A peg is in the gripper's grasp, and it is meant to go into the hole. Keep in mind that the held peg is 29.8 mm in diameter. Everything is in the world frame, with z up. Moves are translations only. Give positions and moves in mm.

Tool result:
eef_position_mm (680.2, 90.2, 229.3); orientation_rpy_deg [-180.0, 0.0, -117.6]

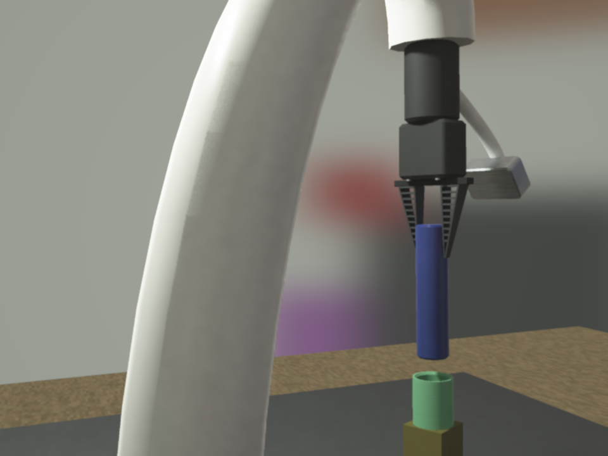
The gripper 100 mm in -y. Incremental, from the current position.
(0.0, -100.0, 0.0)
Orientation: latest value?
[-180.0, 0.0, -117.6]
